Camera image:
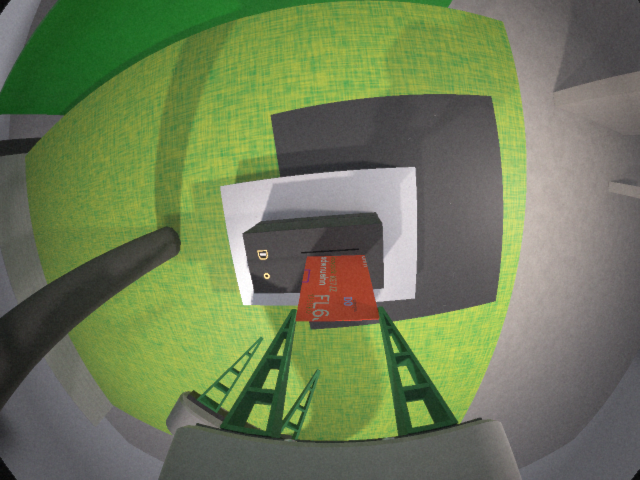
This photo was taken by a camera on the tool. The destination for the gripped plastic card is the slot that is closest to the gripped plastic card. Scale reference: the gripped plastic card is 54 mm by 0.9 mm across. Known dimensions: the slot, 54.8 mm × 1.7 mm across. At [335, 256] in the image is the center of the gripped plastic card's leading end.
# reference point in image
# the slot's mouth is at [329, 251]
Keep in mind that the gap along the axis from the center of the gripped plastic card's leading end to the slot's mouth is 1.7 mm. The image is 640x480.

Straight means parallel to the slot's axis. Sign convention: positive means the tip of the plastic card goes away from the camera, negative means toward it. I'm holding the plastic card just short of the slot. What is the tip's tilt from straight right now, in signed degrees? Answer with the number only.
-8
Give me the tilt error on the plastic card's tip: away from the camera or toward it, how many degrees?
Toward the camera, 8°
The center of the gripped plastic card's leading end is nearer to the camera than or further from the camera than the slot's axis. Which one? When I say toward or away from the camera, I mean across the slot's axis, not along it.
Further
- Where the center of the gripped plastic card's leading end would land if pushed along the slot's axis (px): [335, 255]
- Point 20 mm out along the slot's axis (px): [327, 258]
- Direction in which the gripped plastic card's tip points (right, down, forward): [0.03, -0.41, 0.91]
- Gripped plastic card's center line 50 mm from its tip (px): [336, 287]
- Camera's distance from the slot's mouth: 22.9 cm
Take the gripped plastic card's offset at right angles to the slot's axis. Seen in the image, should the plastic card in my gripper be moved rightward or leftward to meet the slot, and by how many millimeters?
Leftward, 6.6 mm
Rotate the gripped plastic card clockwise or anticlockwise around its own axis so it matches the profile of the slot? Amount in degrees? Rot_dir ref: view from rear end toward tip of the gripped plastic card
Anticlockwise, 3°
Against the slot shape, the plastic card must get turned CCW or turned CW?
CCW
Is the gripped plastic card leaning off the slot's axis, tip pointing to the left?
Yes
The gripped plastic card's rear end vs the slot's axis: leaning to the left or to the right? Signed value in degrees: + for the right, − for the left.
5
